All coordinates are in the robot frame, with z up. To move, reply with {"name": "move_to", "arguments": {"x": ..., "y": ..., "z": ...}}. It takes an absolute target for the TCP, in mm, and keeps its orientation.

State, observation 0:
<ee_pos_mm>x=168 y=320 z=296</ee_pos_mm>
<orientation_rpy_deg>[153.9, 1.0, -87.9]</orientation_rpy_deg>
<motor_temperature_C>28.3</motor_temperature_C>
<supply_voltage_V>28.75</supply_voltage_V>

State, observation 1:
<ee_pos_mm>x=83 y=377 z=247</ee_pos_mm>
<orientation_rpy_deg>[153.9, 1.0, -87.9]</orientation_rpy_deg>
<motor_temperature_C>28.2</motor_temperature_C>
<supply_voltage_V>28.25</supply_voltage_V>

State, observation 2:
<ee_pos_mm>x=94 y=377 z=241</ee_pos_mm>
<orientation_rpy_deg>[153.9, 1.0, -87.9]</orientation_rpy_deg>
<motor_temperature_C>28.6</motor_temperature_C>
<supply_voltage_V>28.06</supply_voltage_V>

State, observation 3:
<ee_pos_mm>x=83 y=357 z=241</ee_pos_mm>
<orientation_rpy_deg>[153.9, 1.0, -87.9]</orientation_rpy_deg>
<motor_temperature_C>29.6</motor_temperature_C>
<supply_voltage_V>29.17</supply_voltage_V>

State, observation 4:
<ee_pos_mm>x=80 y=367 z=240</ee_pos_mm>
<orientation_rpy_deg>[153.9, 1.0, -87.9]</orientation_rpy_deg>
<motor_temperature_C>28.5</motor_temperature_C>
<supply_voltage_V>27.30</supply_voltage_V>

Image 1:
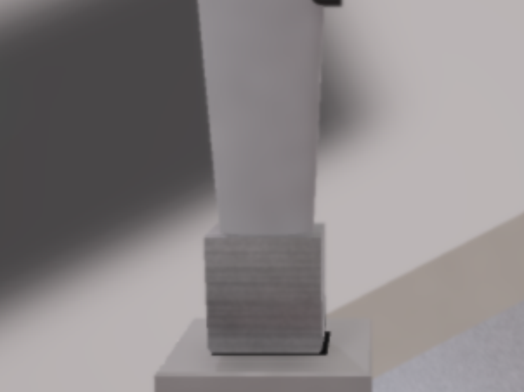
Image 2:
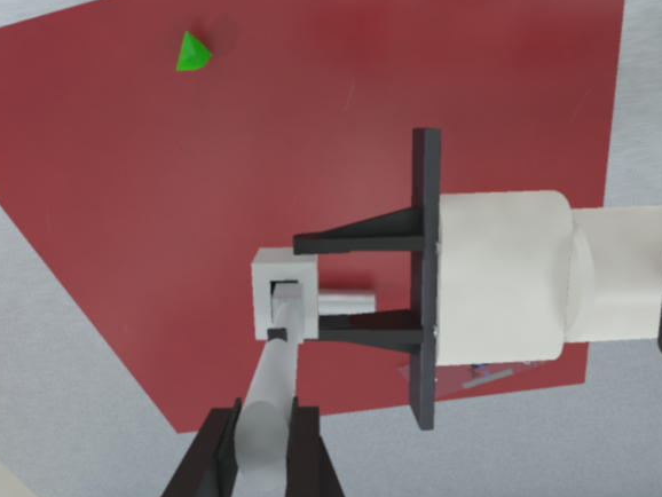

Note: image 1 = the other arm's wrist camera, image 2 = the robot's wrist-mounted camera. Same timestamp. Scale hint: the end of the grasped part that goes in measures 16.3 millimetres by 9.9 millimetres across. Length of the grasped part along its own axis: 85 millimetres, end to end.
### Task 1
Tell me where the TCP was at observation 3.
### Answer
x=83 y=357 z=241
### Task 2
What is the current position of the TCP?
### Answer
x=80 y=367 z=240
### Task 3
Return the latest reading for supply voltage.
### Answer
27.30 V
